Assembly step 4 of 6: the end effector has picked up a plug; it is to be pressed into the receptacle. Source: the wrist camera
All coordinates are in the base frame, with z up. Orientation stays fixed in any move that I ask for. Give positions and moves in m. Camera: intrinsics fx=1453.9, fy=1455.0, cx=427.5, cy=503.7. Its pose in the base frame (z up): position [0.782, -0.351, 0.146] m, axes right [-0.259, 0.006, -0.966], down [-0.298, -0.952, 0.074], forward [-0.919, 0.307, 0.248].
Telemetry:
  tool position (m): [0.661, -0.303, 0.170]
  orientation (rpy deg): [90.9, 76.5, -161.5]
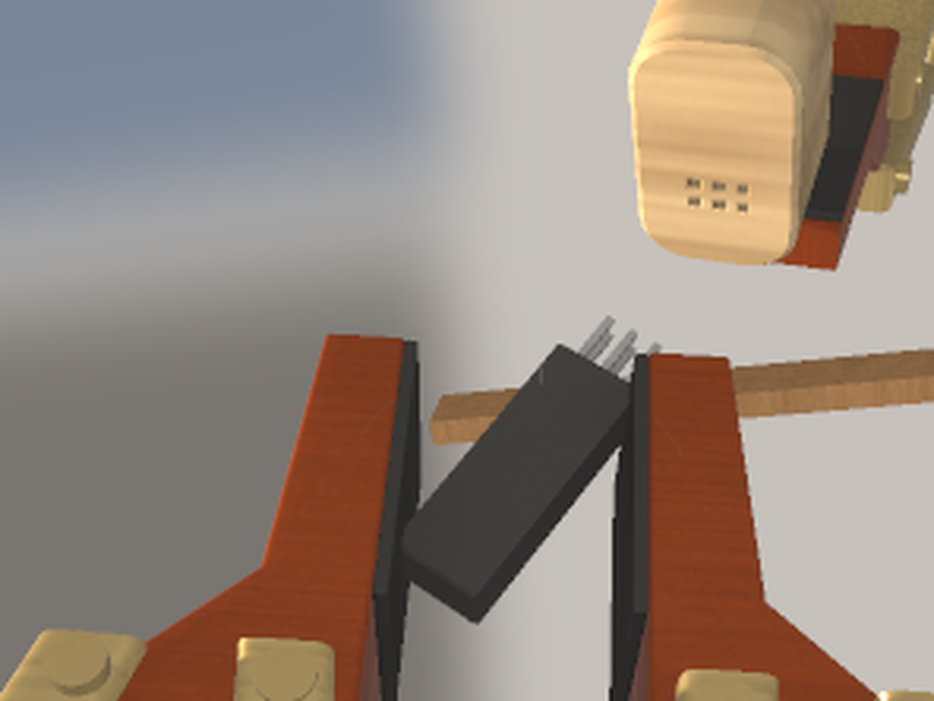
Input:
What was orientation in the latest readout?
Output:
[90.9, 76.5, -161.5]
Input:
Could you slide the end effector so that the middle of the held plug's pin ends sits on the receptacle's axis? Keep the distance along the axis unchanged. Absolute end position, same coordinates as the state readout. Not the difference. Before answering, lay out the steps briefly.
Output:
Now at [0.661, -0.303, 0.170]
Move by [-0.005, -0.002, -0.001]
x: 0.661 - 0.005 = 0.656
y: -0.303 - 0.002 = -0.305
z: 0.170 - 0.001 = 0.169
Answer: [0.656, -0.305, 0.169]
